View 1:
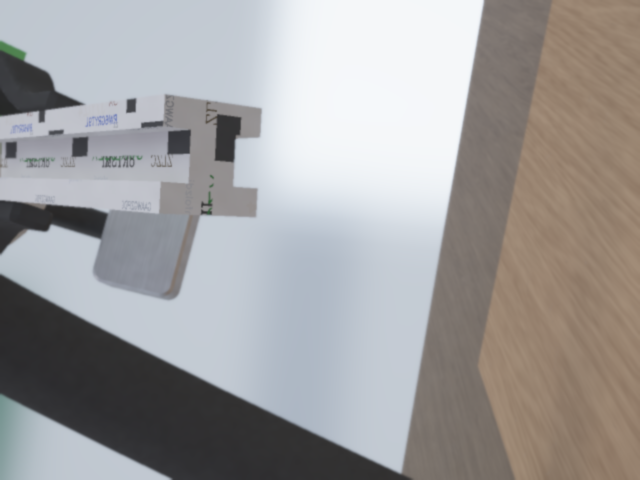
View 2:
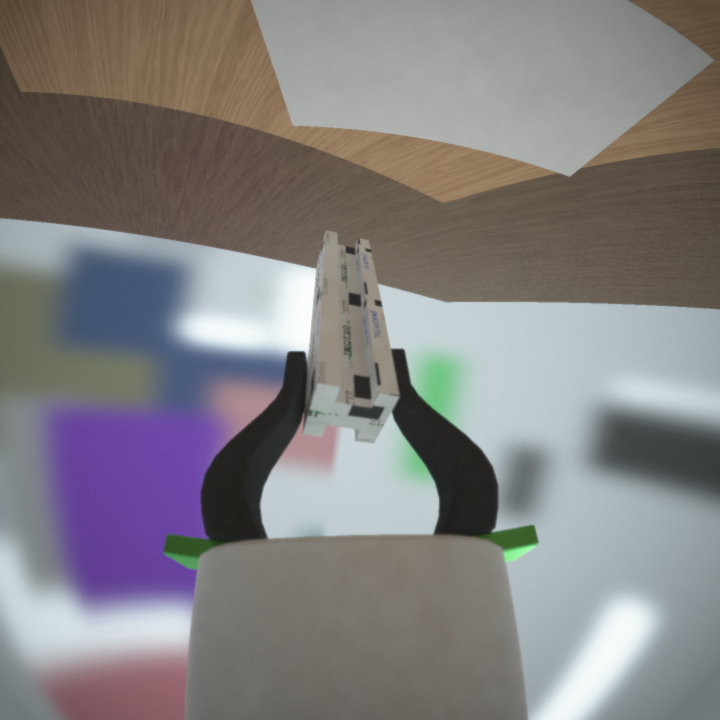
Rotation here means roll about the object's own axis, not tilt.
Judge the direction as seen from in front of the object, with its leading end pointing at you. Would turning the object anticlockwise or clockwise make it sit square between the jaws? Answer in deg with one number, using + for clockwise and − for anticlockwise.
16
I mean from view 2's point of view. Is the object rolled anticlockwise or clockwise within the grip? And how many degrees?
clockwise, 16°
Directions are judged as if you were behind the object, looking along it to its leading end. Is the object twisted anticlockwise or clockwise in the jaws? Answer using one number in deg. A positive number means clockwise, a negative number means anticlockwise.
16
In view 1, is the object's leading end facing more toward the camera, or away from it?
toward
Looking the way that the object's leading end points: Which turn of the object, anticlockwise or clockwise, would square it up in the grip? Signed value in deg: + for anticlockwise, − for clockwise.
16
